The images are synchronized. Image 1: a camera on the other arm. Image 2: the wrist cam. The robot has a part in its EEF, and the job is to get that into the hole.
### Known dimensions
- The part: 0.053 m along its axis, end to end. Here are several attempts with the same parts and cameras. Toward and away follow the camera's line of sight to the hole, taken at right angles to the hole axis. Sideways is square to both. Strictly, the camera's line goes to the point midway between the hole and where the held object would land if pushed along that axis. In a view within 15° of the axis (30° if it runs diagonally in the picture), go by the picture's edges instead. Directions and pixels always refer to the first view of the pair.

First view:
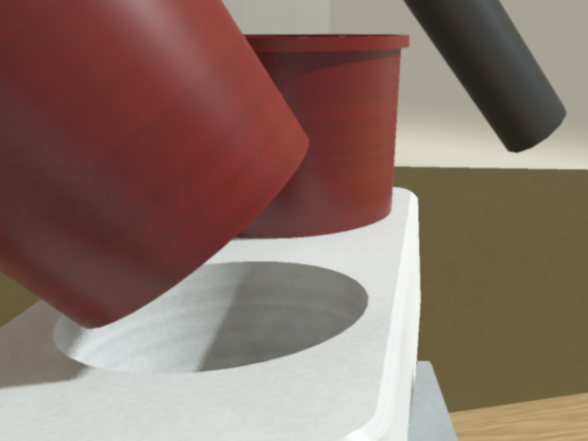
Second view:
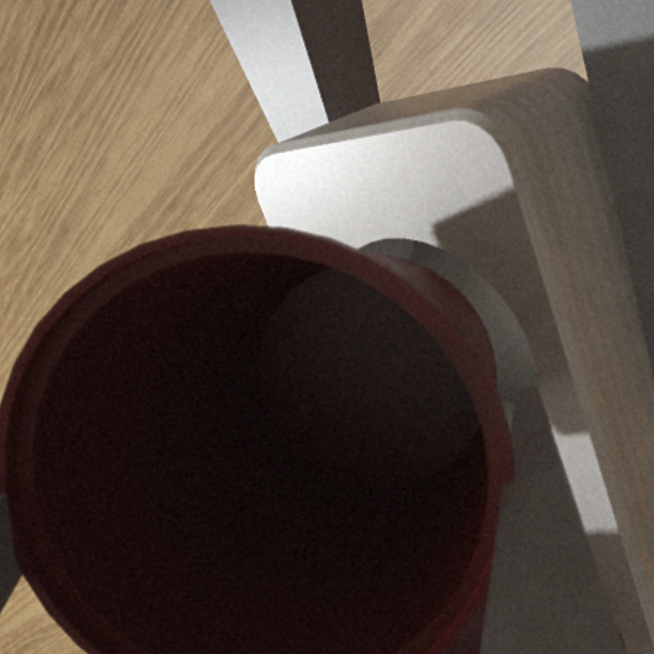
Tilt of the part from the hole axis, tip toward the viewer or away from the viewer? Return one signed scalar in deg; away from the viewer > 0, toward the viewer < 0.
1
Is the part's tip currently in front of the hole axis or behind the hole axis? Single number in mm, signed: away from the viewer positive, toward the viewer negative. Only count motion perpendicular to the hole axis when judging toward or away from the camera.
-2.7
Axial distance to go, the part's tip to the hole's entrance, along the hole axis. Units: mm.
11.9 mm

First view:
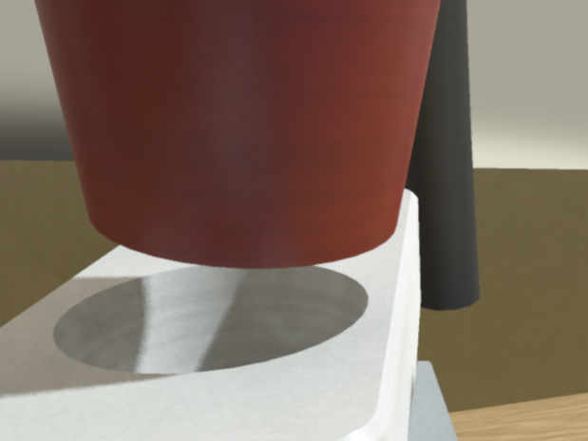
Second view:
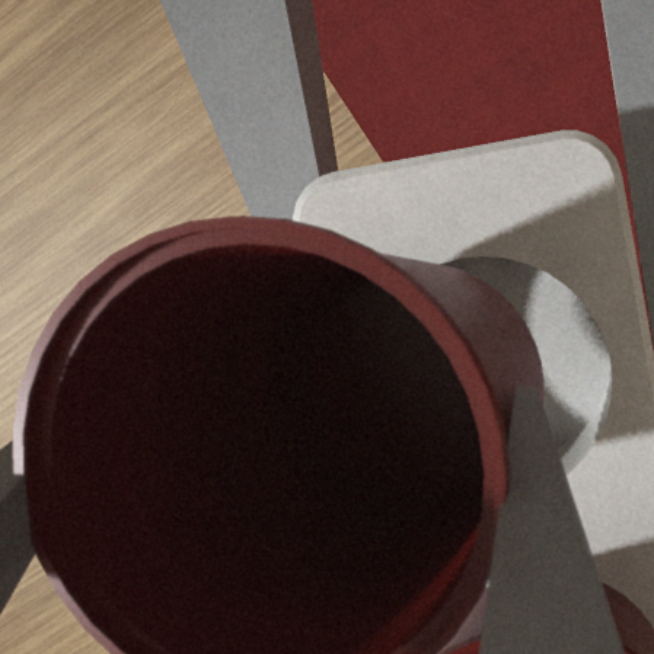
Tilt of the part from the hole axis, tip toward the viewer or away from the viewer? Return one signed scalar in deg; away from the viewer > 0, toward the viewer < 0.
6
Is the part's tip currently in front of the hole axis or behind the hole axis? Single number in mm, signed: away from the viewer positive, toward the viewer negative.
-5.6
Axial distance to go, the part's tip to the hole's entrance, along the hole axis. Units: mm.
13.6 mm

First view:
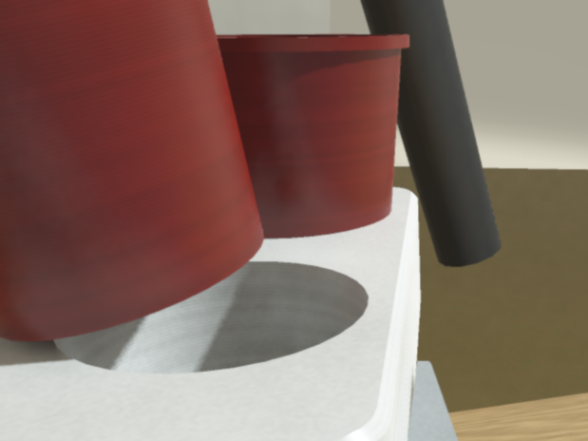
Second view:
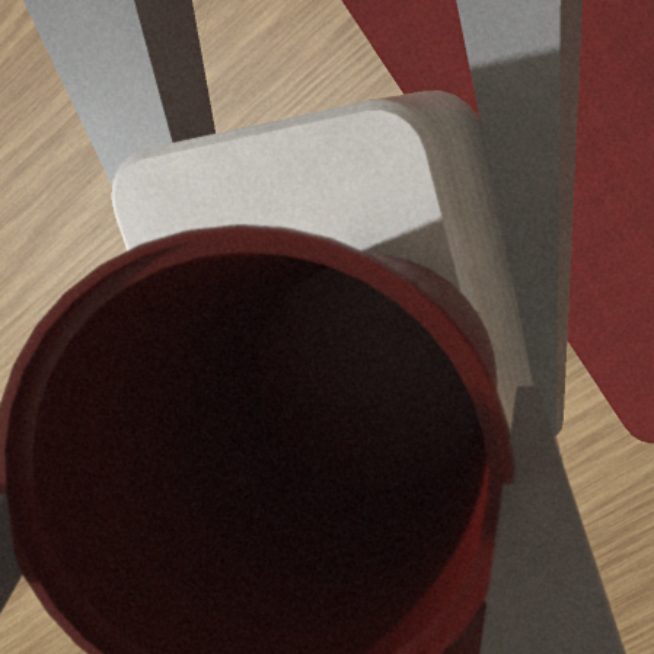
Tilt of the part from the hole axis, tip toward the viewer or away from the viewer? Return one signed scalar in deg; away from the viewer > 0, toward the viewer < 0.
0
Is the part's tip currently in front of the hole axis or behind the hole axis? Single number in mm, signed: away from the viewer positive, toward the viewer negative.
5.4
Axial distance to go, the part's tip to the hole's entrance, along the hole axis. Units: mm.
4.3 mm

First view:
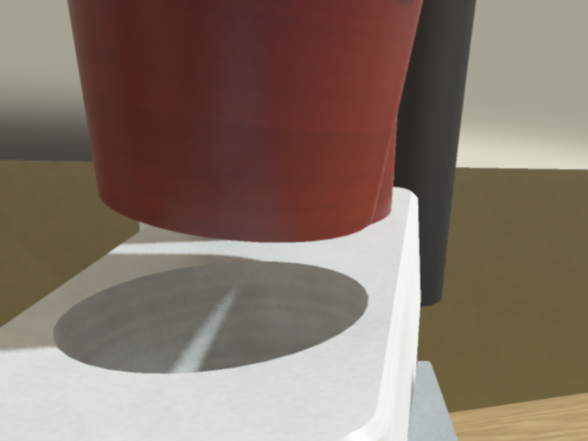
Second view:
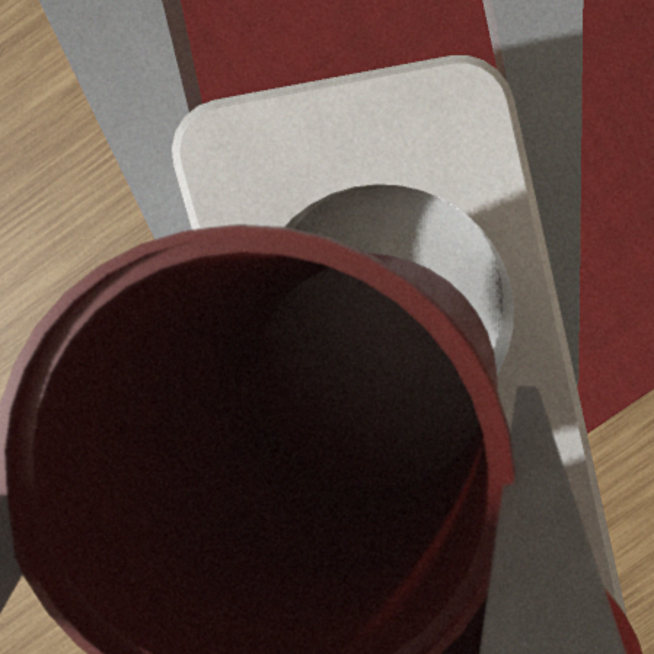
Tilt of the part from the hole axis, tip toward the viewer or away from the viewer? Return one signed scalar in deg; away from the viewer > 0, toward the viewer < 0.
4
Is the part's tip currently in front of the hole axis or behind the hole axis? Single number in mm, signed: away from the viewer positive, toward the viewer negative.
5.7
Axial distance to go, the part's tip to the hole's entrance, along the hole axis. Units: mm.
12.6 mm
